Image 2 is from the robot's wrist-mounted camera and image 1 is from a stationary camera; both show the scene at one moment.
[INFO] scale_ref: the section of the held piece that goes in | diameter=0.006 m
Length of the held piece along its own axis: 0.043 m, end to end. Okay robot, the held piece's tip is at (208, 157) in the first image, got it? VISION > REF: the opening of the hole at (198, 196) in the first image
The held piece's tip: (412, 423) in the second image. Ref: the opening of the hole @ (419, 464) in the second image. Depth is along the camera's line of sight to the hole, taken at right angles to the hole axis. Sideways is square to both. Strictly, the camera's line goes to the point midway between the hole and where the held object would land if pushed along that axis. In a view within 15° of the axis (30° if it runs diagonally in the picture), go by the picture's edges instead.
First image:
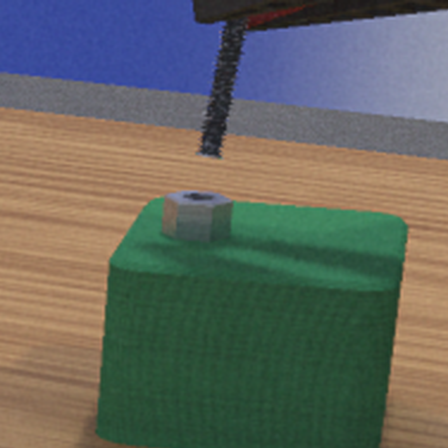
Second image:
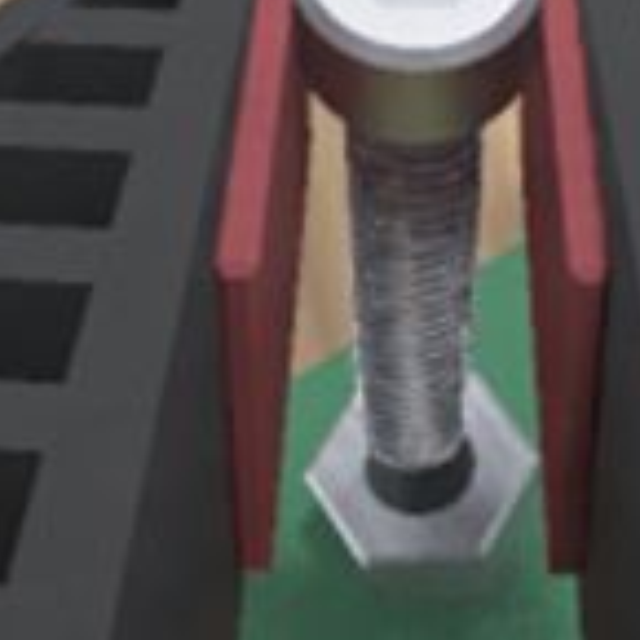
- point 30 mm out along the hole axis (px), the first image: (212, 45)
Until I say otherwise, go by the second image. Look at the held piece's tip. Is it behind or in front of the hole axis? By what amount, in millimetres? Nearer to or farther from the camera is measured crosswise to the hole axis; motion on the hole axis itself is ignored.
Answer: 1 mm in front
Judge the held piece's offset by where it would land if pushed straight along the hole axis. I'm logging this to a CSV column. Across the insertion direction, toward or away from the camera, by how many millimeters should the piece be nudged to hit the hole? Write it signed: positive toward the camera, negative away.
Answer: -1
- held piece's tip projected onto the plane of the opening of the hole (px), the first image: (205, 196)
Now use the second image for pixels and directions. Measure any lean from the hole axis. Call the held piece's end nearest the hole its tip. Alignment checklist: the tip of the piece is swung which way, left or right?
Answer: left
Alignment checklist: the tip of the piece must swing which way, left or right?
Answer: right
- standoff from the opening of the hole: 8 mm
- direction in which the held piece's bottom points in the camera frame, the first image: [-0.16, 0.95, 0.27]
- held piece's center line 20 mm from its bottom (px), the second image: (414, 252)
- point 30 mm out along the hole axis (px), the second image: (307, 218)
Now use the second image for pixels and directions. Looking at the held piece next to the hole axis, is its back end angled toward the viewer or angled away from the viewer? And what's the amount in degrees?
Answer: 4° toward
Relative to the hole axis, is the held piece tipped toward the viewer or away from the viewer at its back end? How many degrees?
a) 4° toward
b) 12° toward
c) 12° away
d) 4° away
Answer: a
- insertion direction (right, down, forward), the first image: [-0.03, 0.92, 0.38]
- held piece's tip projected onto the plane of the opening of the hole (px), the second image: (436, 476)
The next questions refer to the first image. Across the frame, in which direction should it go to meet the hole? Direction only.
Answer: left
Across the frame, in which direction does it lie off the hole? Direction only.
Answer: right
